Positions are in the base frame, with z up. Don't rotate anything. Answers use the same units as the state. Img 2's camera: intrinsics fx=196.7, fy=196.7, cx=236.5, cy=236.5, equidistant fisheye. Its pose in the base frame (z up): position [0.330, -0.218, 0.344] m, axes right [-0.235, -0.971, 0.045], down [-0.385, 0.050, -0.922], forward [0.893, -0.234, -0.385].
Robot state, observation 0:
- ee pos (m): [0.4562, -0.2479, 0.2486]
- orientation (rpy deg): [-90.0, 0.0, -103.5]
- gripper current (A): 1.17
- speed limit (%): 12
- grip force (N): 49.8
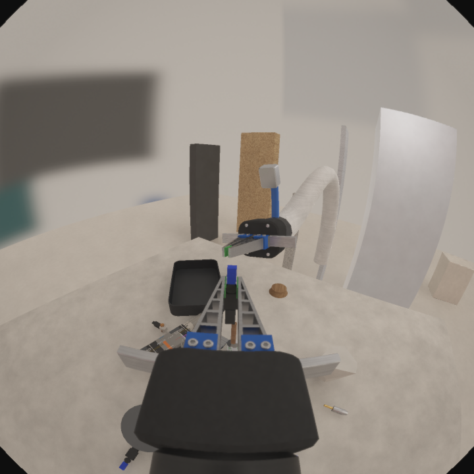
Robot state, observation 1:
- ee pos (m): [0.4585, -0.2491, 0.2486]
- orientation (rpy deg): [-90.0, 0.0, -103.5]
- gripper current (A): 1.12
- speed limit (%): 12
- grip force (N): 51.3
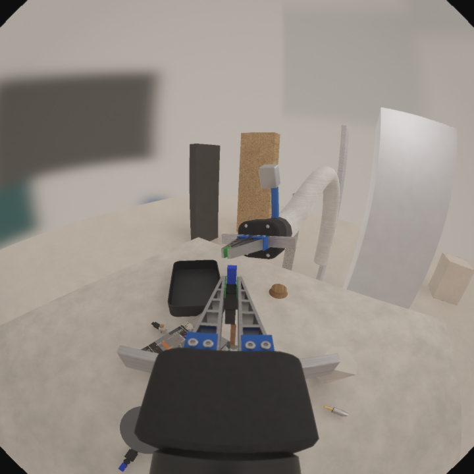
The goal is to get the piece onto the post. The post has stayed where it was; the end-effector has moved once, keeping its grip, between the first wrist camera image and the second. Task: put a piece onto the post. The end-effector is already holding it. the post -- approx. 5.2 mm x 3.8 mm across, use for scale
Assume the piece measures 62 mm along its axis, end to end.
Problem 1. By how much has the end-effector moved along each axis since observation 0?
[0.0023, -0.0012, 0.0000]
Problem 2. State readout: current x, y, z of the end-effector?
[0.4585, -0.2491, 0.2486]
